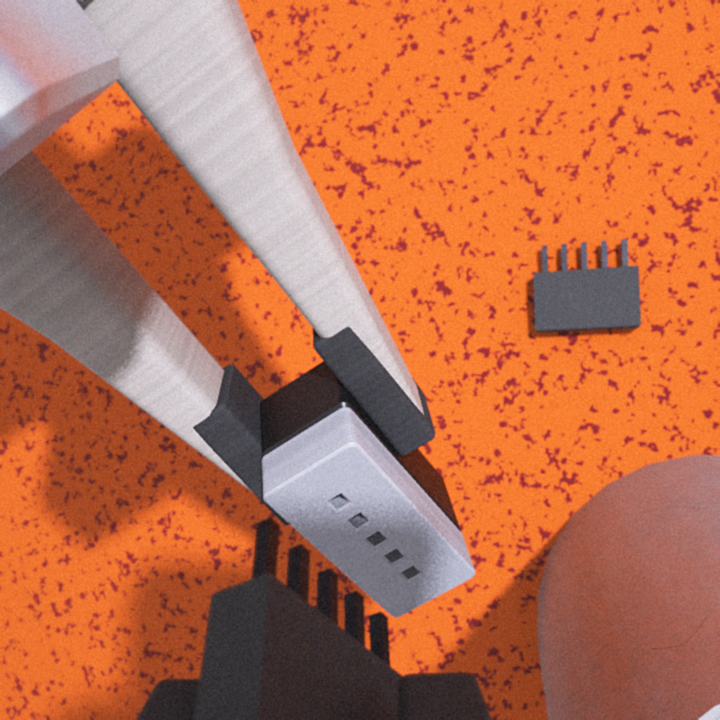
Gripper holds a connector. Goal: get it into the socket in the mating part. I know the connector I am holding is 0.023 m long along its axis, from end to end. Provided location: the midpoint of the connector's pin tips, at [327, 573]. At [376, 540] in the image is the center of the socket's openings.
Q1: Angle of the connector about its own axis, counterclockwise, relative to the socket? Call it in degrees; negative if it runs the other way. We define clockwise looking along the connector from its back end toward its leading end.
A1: -1
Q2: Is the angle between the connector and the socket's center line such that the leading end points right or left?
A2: right
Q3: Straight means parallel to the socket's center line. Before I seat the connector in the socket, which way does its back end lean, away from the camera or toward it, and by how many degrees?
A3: Away from the camera, by 8 degrees.
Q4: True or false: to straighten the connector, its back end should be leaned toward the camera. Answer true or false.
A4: true
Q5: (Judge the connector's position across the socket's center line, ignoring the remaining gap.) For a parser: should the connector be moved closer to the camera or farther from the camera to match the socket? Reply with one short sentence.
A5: It should be moved farther from the camera.
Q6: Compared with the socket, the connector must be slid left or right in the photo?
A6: Right
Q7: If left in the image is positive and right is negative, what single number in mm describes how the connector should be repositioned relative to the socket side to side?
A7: -6.6 mm
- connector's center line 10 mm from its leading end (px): [326, 670]
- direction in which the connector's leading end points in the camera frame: [-0.02, -0.67, 0.74]
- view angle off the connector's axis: 58°
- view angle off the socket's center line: 48°
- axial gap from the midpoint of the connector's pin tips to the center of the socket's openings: 26.6 mm
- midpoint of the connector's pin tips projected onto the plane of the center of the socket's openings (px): [307, 415]
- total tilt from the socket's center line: 11°
